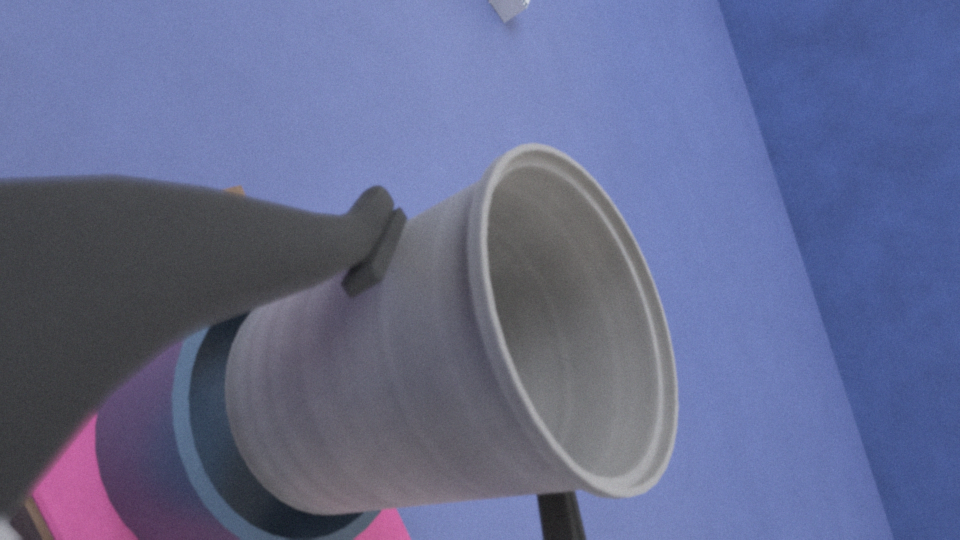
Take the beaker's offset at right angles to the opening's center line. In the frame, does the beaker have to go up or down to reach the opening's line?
It has to go down in the frame.
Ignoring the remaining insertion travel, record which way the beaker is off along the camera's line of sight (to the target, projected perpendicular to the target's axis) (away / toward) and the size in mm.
Away, 2 mm
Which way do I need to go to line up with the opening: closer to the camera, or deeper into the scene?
Closer to the camera.
